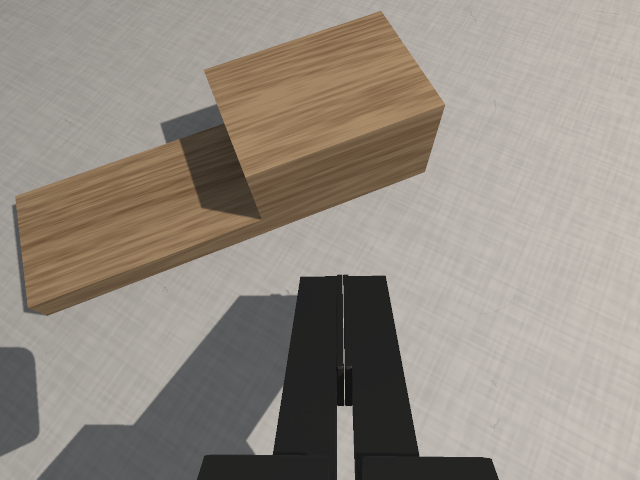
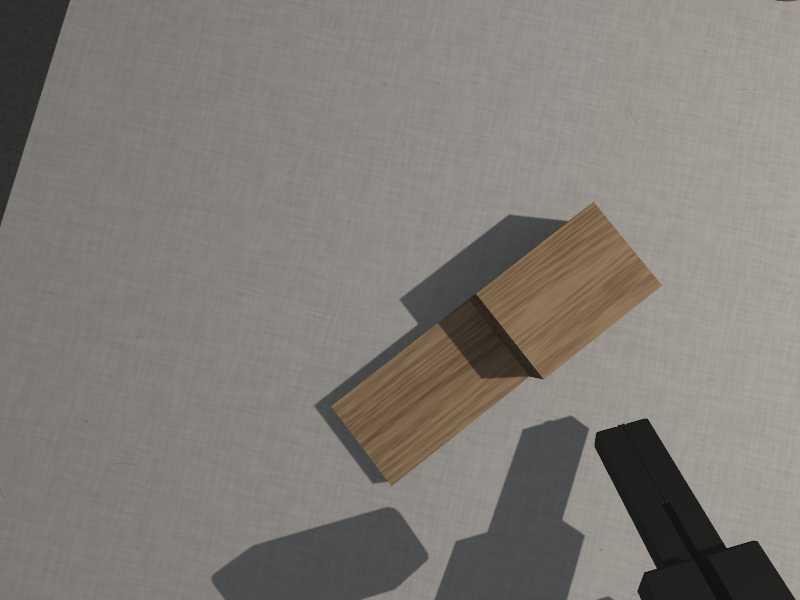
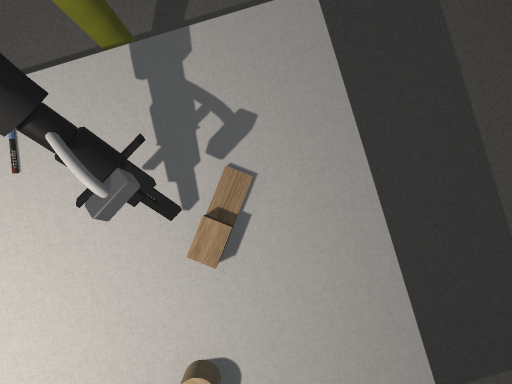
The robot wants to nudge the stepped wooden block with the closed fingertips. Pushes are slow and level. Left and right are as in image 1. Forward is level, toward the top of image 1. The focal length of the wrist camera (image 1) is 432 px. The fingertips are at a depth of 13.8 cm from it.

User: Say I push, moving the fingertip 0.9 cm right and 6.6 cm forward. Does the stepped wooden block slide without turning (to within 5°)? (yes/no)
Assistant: no
